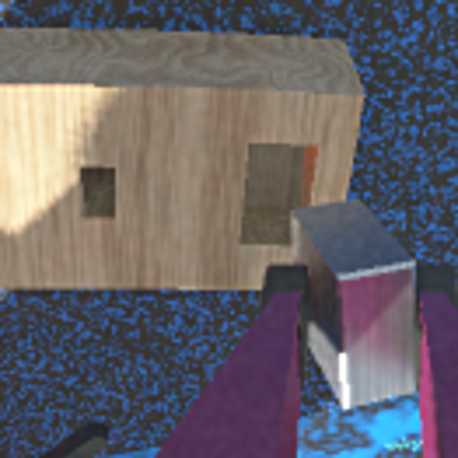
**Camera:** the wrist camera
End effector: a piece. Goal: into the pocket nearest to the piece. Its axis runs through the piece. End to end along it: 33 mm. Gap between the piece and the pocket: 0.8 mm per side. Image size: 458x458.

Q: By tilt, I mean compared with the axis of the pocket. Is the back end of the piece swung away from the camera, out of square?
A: No
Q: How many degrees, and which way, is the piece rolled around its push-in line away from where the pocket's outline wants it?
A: 8.1° counterclockwise.
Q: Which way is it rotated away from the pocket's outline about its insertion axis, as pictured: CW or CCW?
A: CCW
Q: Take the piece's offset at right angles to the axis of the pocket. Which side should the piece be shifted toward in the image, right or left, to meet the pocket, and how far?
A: Left, 8.1 mm
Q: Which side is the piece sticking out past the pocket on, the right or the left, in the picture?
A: right
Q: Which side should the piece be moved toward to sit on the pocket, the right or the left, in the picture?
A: left
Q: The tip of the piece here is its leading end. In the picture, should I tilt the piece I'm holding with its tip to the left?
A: No
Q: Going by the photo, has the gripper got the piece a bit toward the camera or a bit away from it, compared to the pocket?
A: A bit toward the camera, 2.6 mm.
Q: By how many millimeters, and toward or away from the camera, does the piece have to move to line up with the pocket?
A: 2.6 mm away from the camera.
